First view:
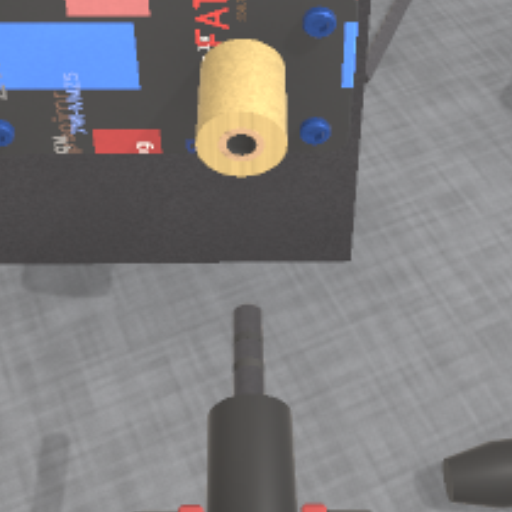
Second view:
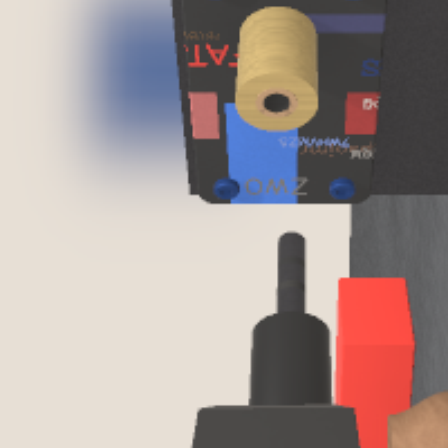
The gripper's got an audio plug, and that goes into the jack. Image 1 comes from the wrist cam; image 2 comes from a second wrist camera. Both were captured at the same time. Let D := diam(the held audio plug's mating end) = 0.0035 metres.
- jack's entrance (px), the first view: (241, 144)
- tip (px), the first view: (247, 309)
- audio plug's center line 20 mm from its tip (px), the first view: (251, 470)
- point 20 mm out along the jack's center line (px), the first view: (239, 263)
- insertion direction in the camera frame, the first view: [-0.02, -0.63, 0.78]
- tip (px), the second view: (292, 237)
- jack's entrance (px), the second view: (276, 102)
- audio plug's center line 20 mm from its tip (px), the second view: (290, 382)
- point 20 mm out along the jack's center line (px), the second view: (274, 211)
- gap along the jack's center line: 25.0 mm
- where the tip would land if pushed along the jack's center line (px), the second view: (292, 98)
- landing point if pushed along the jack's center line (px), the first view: (248, 156)
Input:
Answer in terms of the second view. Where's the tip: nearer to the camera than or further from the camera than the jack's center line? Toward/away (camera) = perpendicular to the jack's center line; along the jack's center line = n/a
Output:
nearer
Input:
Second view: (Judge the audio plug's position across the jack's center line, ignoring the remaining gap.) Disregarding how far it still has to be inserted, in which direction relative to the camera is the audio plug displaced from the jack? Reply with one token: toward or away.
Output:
toward
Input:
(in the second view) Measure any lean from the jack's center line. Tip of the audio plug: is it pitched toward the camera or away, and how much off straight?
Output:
Away, 1.6°
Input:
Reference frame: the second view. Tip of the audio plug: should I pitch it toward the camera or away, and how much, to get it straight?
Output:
Toward, 1.6°
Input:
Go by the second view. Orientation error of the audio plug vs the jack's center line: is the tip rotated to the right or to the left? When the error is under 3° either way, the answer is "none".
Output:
none
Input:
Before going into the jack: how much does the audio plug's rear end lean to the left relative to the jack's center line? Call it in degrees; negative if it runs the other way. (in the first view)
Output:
-1.6
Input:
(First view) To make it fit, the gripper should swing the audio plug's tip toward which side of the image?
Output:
Right
